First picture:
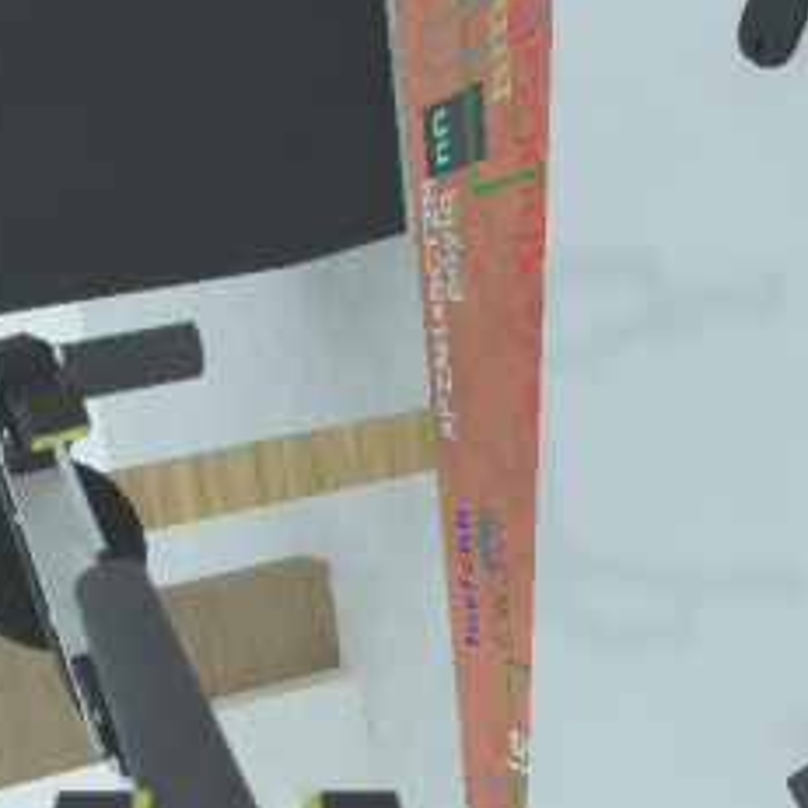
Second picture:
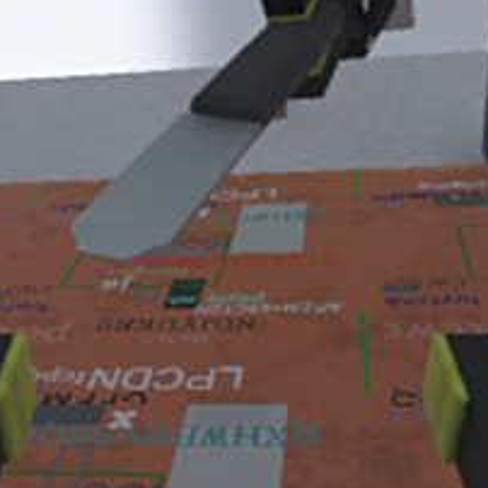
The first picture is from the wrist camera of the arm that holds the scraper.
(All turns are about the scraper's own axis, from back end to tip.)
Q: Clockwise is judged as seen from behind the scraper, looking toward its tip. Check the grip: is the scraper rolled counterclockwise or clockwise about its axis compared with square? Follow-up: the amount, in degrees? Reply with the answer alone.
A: Counterclockwise, 12°
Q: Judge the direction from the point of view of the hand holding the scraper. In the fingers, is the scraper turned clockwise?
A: No
